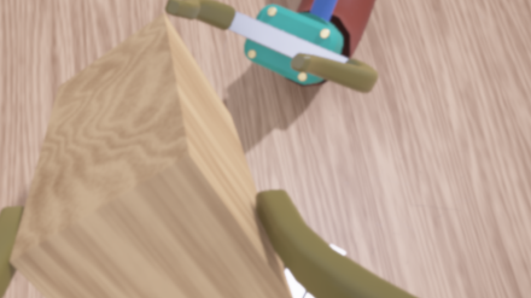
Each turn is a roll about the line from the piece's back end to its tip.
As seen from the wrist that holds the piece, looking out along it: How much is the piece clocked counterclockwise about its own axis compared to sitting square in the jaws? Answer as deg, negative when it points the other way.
31
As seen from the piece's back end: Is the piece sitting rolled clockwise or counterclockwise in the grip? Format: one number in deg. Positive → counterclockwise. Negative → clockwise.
31
